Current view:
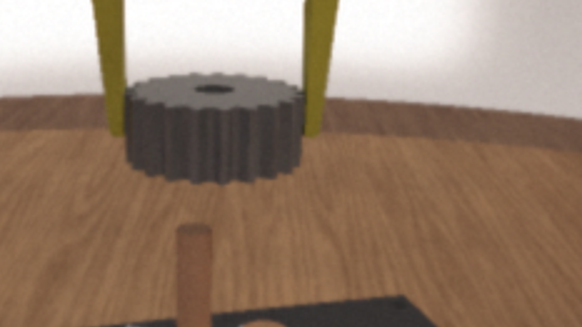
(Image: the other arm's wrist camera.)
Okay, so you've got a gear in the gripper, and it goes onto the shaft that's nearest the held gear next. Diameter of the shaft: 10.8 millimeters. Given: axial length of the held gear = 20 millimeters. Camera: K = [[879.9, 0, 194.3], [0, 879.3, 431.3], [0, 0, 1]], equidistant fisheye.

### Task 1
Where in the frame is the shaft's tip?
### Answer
x=193, y=229

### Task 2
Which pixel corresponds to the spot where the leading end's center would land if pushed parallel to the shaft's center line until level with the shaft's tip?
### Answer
x=213, y=230

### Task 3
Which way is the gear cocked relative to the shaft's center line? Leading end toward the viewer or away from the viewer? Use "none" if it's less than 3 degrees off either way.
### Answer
none

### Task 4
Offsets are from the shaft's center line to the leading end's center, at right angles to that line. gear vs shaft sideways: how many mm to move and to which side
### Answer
5.8 mm, left

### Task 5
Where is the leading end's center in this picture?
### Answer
x=213, y=158
